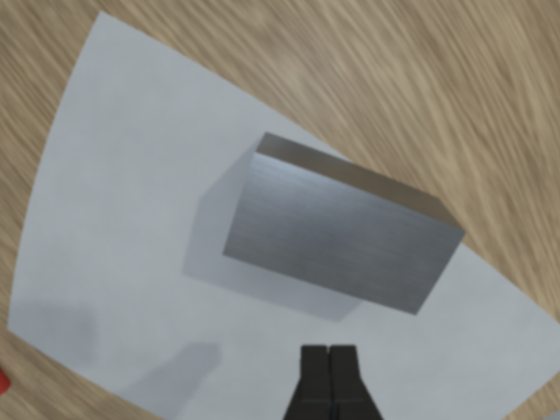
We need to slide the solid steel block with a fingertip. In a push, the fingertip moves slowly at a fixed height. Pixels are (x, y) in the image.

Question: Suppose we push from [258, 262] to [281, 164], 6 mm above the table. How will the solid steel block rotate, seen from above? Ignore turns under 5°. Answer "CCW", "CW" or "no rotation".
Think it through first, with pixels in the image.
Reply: In the image, it goes mostly up.
The center of mass is at [342, 222]. Projected to the push's height, it's at [339, 210].
The push's line passes left of the center of mass.
Pushing up, left of the center of mass, turns it clockwise.
Answer: CW
